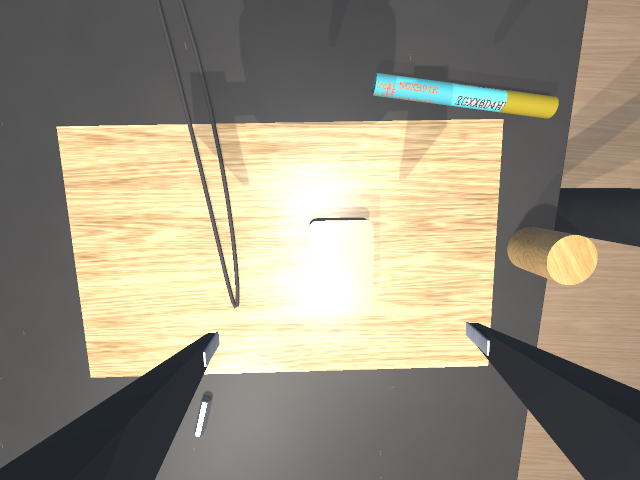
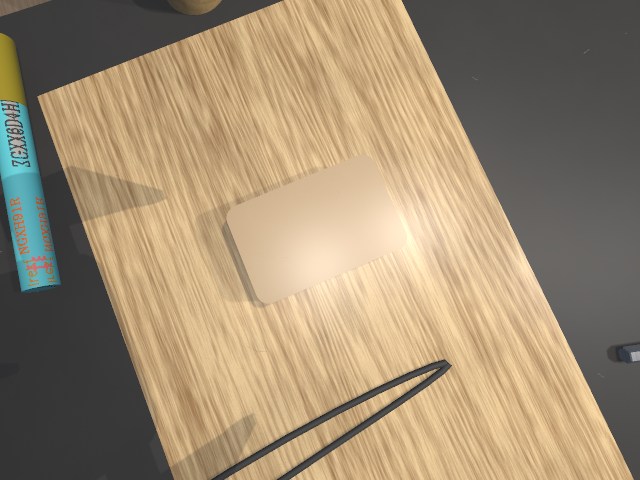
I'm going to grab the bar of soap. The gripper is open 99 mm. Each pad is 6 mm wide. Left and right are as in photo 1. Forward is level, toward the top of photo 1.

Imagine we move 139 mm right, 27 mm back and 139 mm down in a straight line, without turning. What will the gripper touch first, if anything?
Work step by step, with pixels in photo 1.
Path of the gripper's tip: [343, 333] to [495, 291]
Height above the table: 153 mm to 14 mm
Nothing is in the way.
Answer: Nothing
